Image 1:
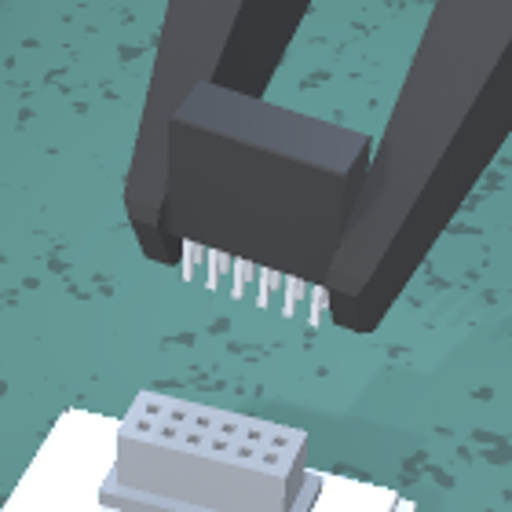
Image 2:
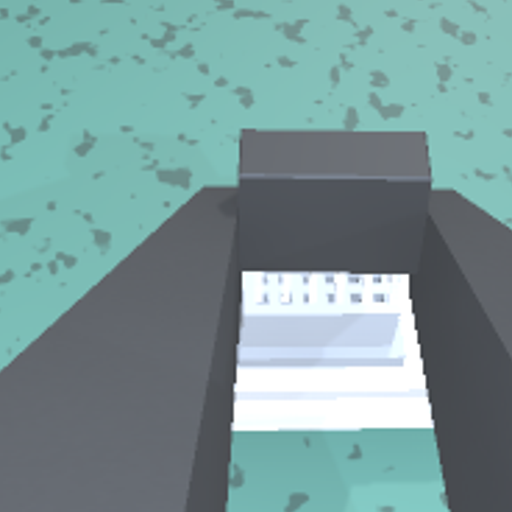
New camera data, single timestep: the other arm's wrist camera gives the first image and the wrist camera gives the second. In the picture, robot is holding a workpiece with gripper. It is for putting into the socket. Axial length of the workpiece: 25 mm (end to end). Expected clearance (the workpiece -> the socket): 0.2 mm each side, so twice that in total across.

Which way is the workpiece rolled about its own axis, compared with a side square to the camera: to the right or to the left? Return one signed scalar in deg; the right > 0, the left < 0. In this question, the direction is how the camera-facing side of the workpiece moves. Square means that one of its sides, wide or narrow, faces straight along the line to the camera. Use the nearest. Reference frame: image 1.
-20
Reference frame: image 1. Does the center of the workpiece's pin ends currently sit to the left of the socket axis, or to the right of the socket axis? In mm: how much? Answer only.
5.3 mm right
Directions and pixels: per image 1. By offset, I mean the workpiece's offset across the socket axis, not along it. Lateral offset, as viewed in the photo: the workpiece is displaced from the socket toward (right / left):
Right
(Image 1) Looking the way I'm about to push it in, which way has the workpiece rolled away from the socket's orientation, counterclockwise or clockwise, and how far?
Clockwise, 4°.
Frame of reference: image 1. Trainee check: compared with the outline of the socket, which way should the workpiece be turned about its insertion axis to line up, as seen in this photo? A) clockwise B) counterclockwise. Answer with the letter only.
B
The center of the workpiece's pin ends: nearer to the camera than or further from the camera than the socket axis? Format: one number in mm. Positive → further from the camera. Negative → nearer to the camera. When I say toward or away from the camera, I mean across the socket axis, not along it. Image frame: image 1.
9.6
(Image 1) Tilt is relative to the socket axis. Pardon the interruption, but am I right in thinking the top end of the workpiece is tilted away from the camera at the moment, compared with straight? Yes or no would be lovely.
No
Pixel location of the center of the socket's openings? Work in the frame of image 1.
x=211, y=432
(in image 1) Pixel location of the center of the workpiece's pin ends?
x=256, y=291
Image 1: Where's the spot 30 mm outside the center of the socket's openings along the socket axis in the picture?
x=213, y=238
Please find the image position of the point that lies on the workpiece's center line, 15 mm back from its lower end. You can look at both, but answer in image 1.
x=264, y=196
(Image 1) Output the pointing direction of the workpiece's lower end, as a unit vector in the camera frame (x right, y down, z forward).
[-0.05, 0.56, 0.83]
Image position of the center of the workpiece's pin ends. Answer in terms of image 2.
x=325, y=289
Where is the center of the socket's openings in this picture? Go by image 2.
x=320, y=287
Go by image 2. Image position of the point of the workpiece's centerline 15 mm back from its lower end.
x=330, y=211
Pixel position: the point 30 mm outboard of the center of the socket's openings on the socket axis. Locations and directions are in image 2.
x=345, y=152
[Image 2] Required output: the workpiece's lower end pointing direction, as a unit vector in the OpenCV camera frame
[0.00, 0.72, 0.70]
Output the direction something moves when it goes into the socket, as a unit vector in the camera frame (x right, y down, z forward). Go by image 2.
[-0.07, 0.67, 0.74]
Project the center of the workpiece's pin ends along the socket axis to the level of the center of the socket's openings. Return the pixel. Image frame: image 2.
x=313, y=350
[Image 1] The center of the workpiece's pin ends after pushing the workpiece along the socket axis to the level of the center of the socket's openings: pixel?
x=253, y=384
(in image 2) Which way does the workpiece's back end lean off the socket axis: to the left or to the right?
left
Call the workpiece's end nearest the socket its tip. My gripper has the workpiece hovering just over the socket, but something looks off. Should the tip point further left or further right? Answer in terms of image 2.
Further left.
